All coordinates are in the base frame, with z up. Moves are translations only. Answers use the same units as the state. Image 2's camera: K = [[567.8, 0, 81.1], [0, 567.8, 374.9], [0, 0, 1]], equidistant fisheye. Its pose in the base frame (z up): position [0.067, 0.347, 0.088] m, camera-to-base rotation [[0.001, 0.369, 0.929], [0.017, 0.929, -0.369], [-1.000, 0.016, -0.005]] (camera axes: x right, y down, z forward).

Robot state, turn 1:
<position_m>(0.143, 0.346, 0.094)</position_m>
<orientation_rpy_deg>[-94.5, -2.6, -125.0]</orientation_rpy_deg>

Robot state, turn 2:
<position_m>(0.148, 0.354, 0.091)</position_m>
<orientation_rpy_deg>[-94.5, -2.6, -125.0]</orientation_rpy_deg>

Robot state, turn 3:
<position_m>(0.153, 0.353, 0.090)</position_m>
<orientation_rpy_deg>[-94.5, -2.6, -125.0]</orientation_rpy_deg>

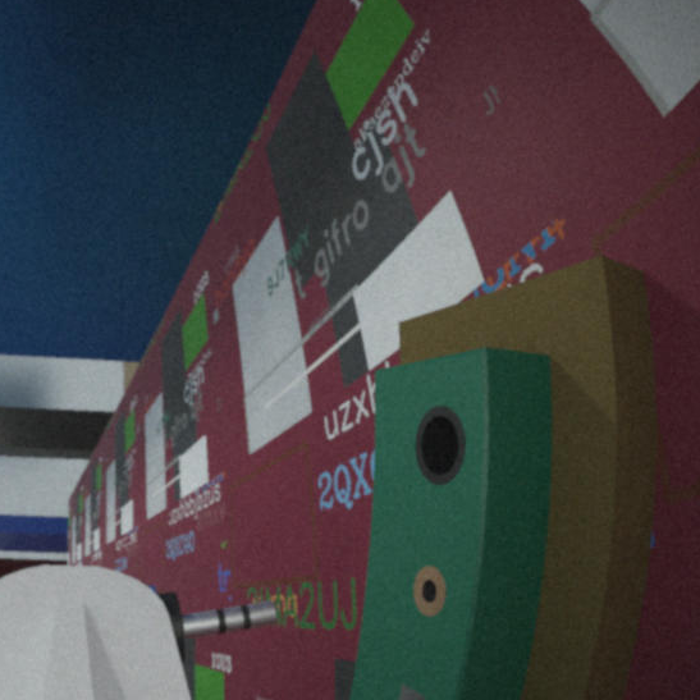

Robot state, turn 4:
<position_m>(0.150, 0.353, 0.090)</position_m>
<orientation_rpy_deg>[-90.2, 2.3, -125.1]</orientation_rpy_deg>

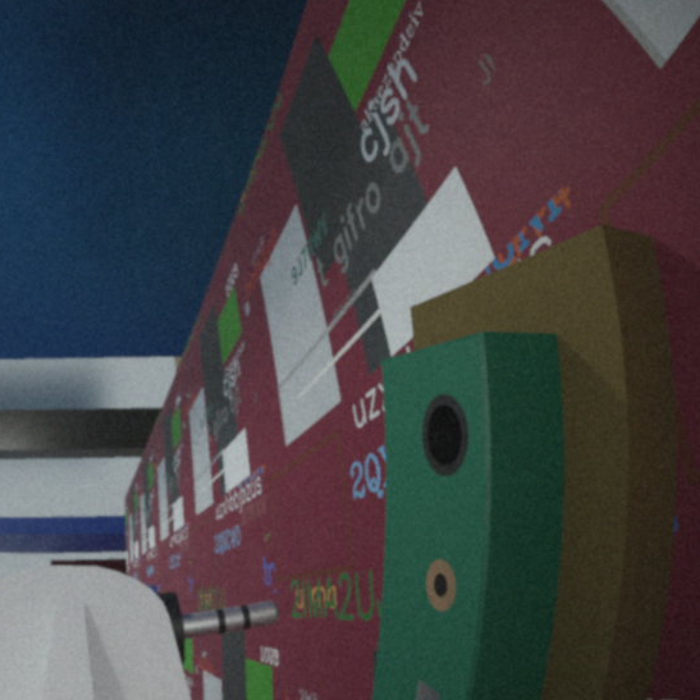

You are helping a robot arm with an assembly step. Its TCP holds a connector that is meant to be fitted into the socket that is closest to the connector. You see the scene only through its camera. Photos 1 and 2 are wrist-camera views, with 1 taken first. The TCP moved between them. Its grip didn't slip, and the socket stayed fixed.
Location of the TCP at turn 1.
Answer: (0.143, 0.346, 0.094)
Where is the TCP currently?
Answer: (0.150, 0.353, 0.090)
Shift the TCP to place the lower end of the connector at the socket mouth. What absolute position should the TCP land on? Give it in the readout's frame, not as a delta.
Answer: (0.150, 0.353, 0.061)
